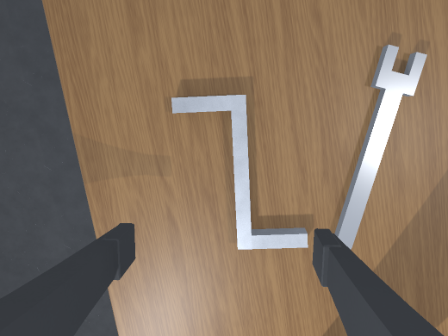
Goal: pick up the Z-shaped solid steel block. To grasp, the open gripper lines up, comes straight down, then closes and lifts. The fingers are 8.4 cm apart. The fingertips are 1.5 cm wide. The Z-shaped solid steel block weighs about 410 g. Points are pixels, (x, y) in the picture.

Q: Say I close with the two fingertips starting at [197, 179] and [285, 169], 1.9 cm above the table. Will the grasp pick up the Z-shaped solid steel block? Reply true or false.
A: false
